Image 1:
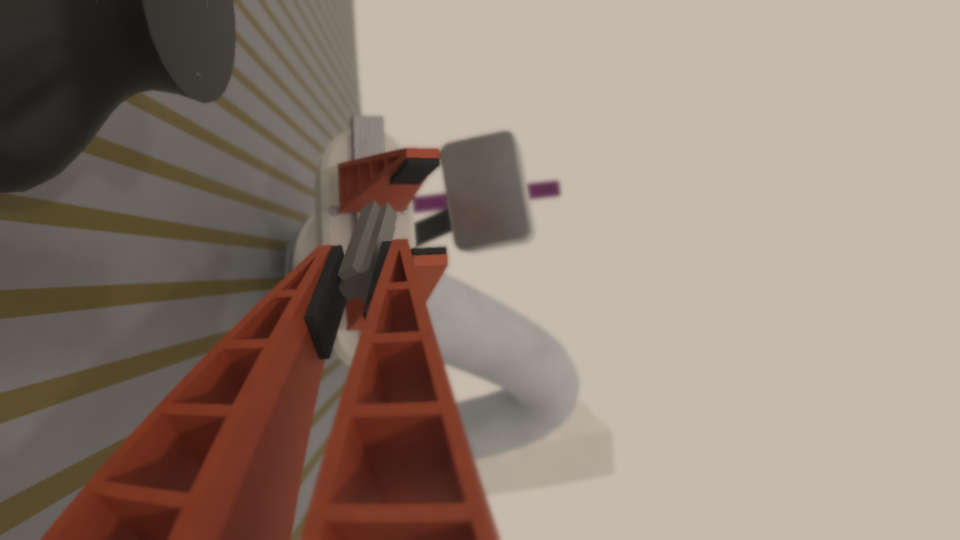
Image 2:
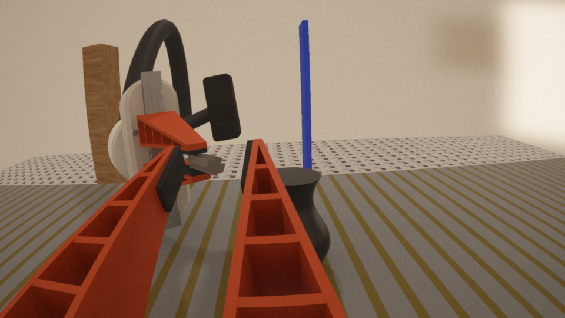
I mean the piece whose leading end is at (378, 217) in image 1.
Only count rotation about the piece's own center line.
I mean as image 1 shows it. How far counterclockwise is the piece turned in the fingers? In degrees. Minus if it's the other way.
27
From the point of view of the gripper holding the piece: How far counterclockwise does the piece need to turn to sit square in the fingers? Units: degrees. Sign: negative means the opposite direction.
-27
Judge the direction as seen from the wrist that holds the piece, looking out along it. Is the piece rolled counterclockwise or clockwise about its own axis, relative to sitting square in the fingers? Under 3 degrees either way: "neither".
Counterclockwise
